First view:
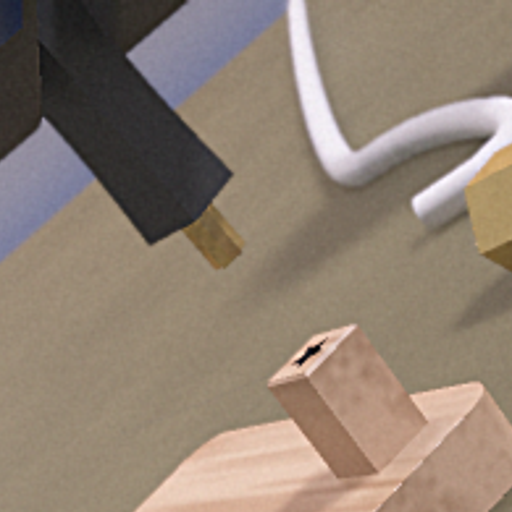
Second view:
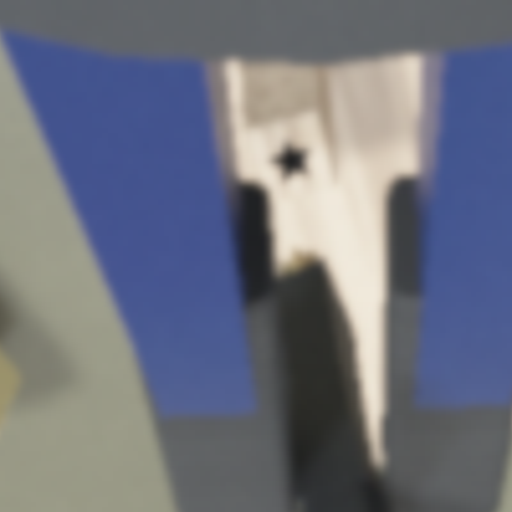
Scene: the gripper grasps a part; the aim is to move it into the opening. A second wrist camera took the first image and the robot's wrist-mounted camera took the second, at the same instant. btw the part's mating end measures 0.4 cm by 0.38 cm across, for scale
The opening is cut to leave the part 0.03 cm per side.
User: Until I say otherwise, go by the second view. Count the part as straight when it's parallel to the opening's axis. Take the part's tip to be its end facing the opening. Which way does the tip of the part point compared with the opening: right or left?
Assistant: Left

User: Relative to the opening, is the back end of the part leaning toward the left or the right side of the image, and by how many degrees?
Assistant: Toward the right side, 4 degrees

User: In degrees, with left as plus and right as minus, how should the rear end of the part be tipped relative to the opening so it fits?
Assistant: +4°

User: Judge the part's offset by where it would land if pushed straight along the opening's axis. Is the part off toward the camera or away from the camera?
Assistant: away from the camera

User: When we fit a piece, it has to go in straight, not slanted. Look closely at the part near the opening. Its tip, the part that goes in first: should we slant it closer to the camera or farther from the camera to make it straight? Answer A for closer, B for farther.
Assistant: A
